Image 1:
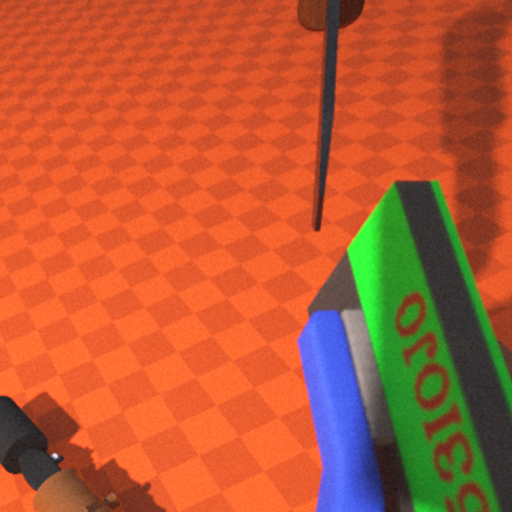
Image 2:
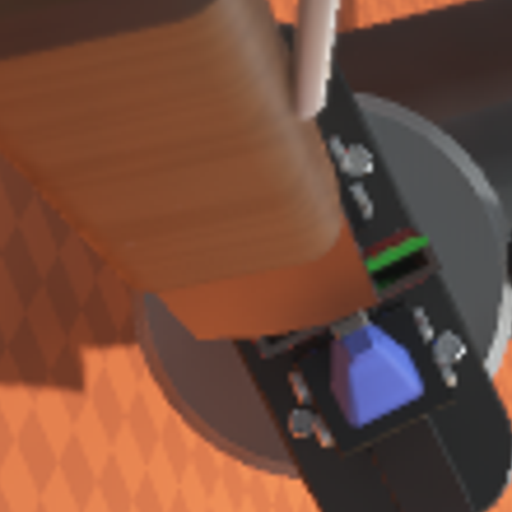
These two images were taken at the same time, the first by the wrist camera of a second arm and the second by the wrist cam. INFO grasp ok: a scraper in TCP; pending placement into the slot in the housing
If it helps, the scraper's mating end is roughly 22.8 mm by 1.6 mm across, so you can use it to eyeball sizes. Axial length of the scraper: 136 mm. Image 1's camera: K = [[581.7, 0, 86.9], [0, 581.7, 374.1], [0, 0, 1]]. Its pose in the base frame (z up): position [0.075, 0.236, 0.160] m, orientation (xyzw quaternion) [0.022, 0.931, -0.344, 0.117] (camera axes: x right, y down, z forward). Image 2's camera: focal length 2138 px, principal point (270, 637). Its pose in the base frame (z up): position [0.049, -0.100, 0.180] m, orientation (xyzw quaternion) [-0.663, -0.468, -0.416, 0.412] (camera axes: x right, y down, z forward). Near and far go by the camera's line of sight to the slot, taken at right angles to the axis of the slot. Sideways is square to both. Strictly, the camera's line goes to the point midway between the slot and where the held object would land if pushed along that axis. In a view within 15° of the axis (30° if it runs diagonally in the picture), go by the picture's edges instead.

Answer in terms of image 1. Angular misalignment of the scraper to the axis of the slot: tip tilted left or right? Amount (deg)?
left, 12 deg

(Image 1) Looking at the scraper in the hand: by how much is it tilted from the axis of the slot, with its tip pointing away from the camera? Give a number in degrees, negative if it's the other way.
-8

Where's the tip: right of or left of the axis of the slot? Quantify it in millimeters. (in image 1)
left, 3.9 mm

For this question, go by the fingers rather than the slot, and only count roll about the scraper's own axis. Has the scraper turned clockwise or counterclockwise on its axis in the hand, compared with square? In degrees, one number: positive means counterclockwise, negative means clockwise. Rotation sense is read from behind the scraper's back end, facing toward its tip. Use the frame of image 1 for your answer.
9

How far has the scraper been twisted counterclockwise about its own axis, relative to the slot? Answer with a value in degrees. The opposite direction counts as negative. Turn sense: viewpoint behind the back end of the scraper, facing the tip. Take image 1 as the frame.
-16

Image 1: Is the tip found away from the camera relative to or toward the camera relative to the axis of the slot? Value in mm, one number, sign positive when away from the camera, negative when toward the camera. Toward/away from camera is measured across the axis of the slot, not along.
6.5
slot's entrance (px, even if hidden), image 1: (362, 255)
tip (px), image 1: (319, 214)
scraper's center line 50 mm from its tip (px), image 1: (331, 6)
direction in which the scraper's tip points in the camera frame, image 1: [-0.21, 0.88, -0.42]
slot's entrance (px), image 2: (344, 297)
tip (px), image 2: (294, 327)
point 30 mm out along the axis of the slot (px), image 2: (351, 301)
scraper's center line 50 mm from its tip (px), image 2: (238, 239)
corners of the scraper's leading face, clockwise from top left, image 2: (264, 330), (322, 318), (323, 324), (265, 336)
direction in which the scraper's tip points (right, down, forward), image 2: [0.13, 0.04, 0.99]
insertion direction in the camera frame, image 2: [0.01, -0.17, 0.98]
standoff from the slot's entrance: 12.9 mm
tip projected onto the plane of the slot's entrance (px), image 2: (294, 324)
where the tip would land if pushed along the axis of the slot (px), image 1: (337, 288)

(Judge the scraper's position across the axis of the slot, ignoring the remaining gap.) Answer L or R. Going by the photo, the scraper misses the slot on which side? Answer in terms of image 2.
L

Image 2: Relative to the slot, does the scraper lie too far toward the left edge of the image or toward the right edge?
It lies too far toward the left edge.
